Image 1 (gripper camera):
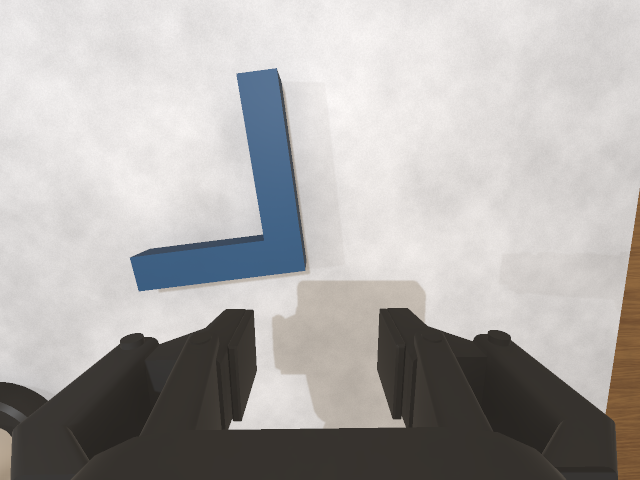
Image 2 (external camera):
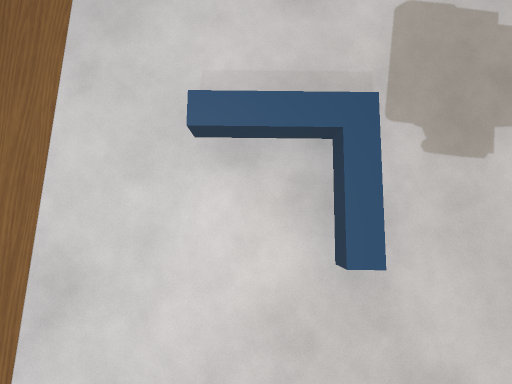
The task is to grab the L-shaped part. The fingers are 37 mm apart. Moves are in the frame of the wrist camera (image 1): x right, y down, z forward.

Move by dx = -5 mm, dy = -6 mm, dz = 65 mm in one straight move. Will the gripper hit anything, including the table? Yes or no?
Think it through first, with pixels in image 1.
Path of the gripper's tip: [316, 339] to [308, 286]
Height above the table: 125 mm to 60 mm
Nothing is in the way.
Answer: No

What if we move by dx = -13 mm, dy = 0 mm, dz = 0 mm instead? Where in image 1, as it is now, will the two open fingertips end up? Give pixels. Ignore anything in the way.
[211, 340] and [334, 339]

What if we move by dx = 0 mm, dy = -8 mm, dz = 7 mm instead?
[261, 309] and [374, 308]

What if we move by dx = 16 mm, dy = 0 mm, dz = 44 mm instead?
[312, 307] and [394, 307]

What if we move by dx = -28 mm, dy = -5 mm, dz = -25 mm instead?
[105, 355] and [274, 353]

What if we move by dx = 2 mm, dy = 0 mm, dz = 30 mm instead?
[275, 315] and [367, 314]

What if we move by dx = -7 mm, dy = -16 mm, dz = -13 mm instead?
[216, 294] and [359, 293]

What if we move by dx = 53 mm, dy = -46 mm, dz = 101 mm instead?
[371, 215] and [429, 215]
